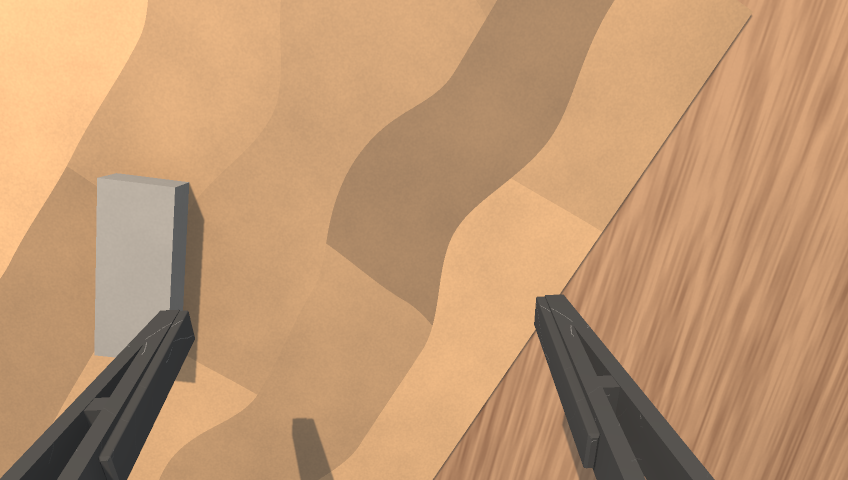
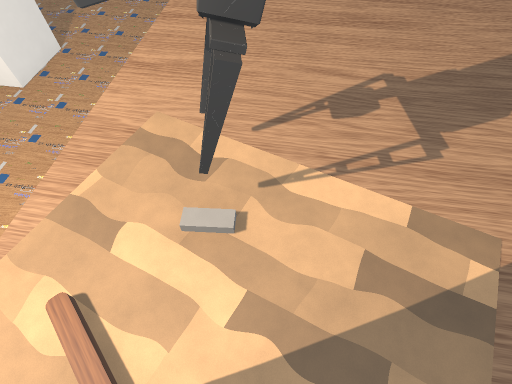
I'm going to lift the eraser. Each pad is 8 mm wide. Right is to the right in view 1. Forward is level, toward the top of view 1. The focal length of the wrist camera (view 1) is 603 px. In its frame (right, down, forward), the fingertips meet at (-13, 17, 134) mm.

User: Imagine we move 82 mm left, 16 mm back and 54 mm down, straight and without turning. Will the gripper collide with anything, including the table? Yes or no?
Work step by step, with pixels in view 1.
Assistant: Path of the gripper's tip: (364, 317) to (114, 308)
Height above the table: 50 mm to -5 mm
After 90 mm, a finger hits the table at (274, 314).
Answer: Yes
